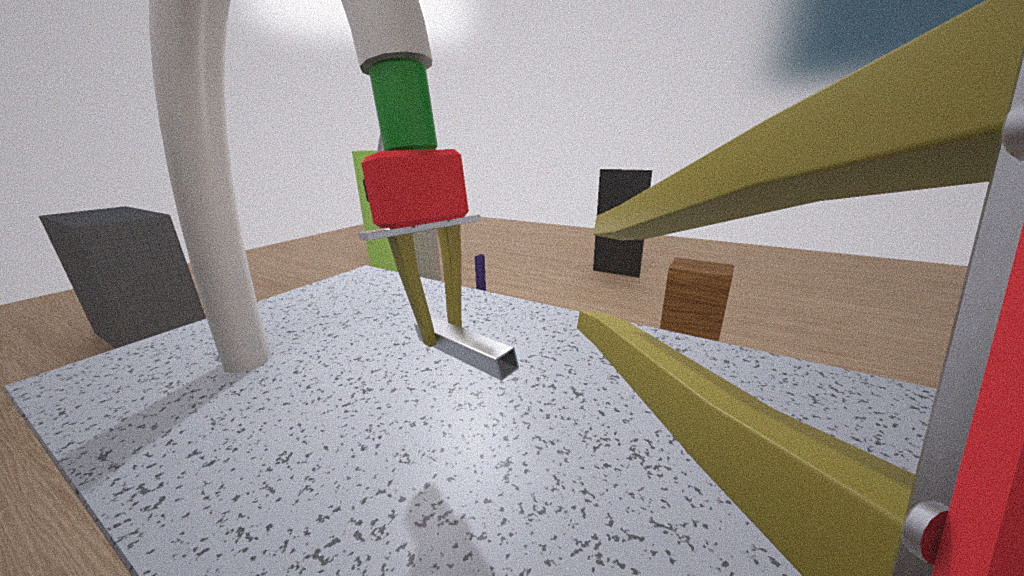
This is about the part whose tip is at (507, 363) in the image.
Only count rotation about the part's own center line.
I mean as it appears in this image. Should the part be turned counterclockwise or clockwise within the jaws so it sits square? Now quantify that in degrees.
Clockwise, 8.1 deg
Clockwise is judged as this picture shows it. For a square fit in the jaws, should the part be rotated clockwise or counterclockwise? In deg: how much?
Clockwise, 8.1 deg
